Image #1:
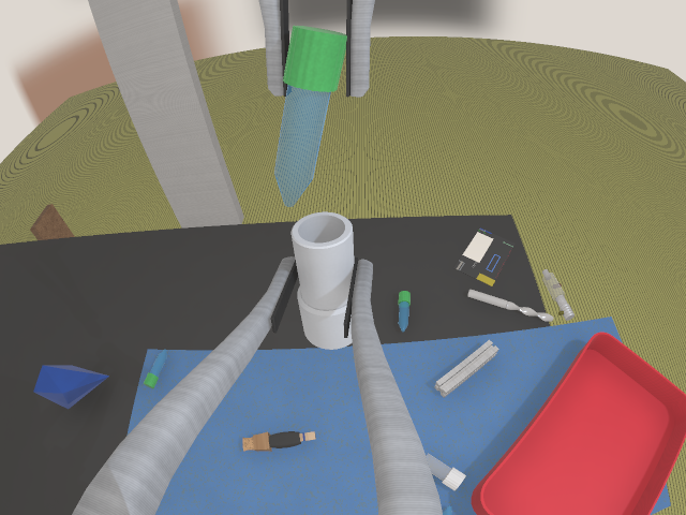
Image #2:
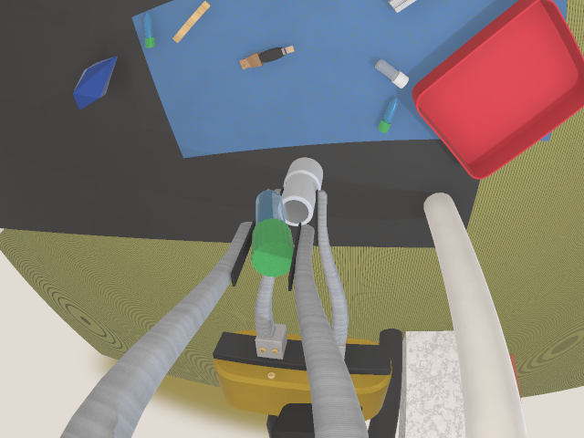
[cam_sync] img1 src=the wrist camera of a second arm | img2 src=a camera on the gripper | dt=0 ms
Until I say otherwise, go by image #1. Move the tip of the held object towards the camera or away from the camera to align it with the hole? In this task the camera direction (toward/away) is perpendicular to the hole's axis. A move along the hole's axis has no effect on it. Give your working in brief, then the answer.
Image #1: tip at [289, 204], hole at [321, 228]
Image #2: tip at [268, 192], hole at [294, 211]
Let g be the gap along the axis, d the offset away from image #1's camera, and s the offset to the right in image #1
s ≈ -8.1 mm
In image #1 it looks 7.9 mm out along the axis: 0.81 g + 0.58 d + 0.03 s = 7.9
In image #2 it looks -5.2 mm out along the axis: 0.55 g - 0.71 d - 0.43 s = -5.2
Solving: g = 0.8 mm, d = 12.9 mm
=> towards

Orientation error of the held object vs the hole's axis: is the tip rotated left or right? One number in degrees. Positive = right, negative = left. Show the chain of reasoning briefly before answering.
Tip at [289, 204]
30 mm back along its center line: [306, 105]
If it were straight, that would be at [274, 105]
The difference has a component of 31.4 px right
At about 3.95 px/mm, that's 31.4 / 3.95 = 7.9 mm
Its back end leans asin(7.9 / 30) = 15° that way, so its tip points left
=> -15

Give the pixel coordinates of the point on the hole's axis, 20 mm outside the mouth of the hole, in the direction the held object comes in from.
[314, 159]

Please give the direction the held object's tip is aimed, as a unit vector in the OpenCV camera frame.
[-0.21, 0.77, 0.60]

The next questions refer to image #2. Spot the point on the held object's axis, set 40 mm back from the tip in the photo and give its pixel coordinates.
[272, 242]

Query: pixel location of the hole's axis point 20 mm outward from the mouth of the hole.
[287, 238]

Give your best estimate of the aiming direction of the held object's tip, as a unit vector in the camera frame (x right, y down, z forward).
[-0.10, -0.49, 0.87]

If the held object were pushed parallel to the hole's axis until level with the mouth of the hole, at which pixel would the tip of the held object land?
[268, 191]

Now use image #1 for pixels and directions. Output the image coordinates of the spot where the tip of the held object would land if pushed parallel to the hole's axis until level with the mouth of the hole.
[289, 207]

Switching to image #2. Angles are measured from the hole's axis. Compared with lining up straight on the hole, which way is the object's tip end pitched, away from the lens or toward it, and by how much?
Away from the lens, 9°

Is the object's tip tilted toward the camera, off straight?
No.
